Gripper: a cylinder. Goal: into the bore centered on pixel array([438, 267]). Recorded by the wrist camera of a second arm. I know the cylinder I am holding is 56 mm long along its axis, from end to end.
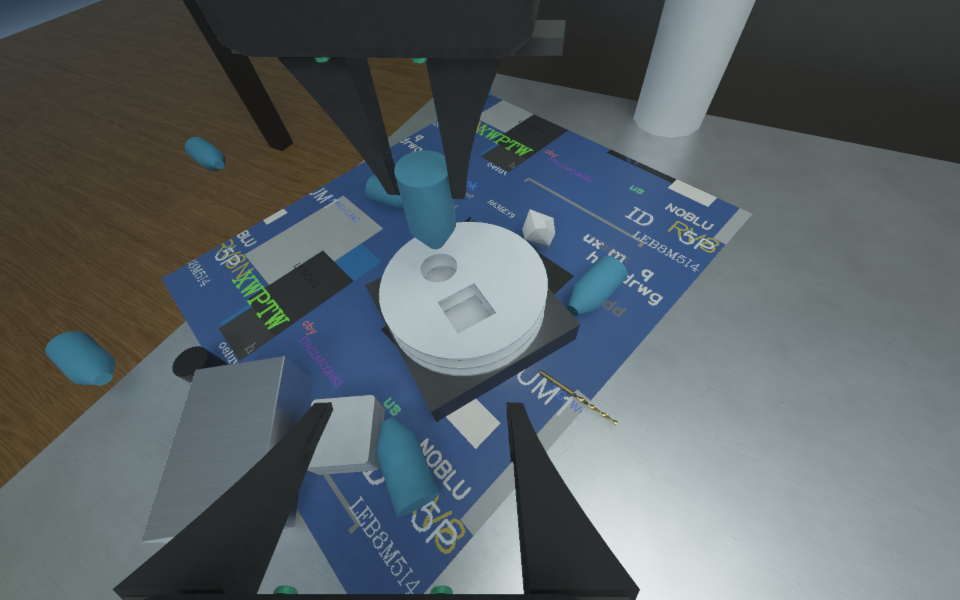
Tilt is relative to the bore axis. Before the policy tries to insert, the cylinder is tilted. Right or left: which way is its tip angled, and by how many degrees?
Left, 2 degrees
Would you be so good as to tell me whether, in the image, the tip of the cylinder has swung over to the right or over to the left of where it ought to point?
It has swung 2° over to the left.
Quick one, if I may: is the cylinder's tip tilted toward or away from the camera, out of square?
Away
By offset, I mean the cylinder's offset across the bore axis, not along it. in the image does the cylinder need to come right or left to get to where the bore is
left
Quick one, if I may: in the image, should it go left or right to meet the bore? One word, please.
left
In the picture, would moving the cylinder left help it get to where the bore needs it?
Yes
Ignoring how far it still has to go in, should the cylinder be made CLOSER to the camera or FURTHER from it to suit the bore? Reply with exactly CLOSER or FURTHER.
FURTHER
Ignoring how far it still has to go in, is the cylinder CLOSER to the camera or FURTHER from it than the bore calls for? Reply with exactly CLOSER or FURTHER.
CLOSER
